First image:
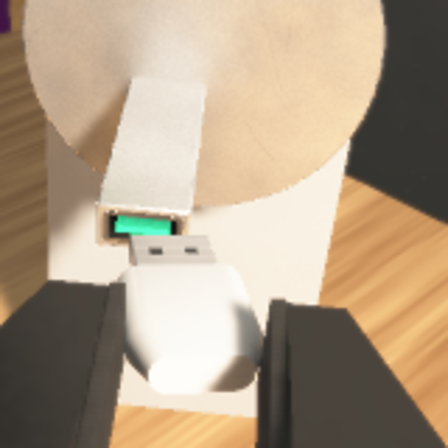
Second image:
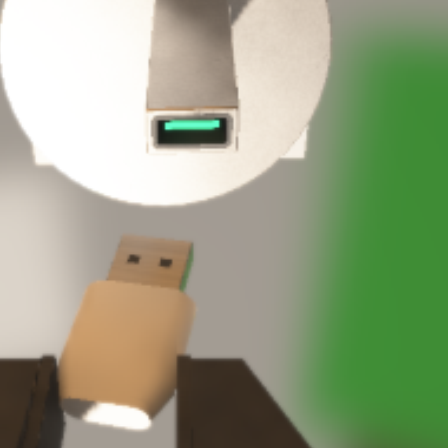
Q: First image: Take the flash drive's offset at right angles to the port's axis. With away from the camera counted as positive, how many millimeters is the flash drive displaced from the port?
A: -10.8 mm
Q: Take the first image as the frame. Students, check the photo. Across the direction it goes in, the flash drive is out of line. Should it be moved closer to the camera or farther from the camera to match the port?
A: Farther
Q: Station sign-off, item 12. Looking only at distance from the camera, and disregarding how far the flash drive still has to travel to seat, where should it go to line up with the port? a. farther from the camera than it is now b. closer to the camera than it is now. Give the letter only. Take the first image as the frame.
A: a
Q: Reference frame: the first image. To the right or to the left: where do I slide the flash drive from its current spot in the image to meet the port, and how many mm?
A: To the left, 4.7 mm
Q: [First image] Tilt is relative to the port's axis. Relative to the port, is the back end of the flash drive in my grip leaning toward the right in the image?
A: Yes
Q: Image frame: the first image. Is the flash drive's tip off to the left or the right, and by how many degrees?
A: The left, 11°
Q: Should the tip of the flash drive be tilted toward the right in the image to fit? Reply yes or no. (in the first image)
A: yes
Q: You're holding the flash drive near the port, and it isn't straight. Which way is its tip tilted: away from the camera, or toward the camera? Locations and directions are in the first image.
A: away
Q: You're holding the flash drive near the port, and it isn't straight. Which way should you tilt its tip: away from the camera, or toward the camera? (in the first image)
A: toward
